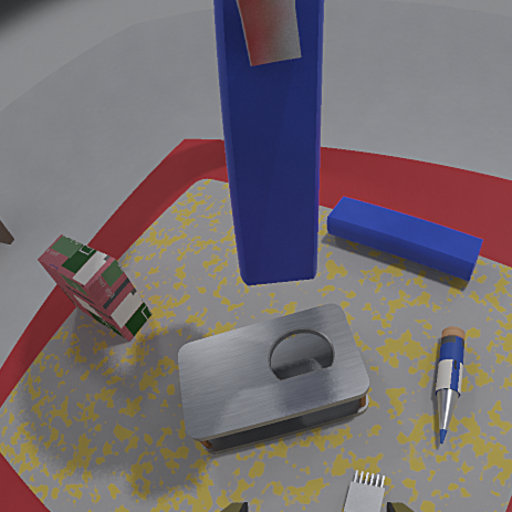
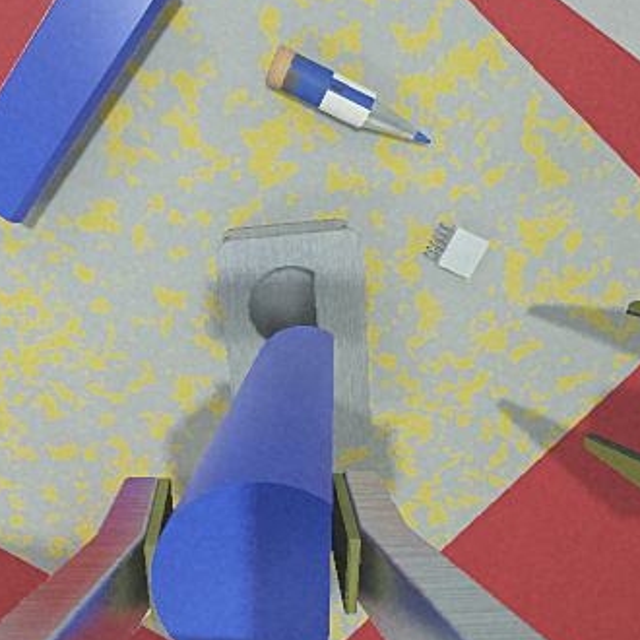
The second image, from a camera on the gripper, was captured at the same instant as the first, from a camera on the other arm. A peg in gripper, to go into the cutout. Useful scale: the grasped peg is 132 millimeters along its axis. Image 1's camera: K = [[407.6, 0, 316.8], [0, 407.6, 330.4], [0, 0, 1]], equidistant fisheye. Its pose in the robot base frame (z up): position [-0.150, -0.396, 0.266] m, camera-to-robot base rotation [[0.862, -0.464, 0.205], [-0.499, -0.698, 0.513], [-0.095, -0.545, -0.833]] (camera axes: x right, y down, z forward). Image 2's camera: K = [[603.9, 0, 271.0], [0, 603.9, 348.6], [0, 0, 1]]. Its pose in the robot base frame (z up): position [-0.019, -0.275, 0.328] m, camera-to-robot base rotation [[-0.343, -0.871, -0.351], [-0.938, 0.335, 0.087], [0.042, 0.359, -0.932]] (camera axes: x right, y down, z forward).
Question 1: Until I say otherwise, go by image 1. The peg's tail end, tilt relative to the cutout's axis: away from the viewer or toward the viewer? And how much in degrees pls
away, 7.7°
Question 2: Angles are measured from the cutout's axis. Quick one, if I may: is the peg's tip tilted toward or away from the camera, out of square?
Toward
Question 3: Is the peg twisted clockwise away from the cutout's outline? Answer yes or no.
Yes
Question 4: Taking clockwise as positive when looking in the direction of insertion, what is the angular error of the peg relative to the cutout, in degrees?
4.8°
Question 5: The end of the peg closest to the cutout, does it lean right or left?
It leans left.
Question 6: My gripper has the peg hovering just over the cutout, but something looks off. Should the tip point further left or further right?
Further right.
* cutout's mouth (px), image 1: [300, 355]
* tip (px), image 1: [278, 268]
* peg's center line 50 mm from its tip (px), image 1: [273, 175]
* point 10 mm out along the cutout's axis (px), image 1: [298, 347]
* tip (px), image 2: [303, 375]
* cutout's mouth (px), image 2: [290, 308]
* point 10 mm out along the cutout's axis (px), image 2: [292, 314]
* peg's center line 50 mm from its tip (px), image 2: [295, 420]
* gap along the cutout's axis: 84.5 mm
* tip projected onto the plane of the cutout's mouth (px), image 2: [288, 308]
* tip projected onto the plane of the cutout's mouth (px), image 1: [300, 354]
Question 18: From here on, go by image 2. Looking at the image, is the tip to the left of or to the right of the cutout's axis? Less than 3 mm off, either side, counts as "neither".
neither
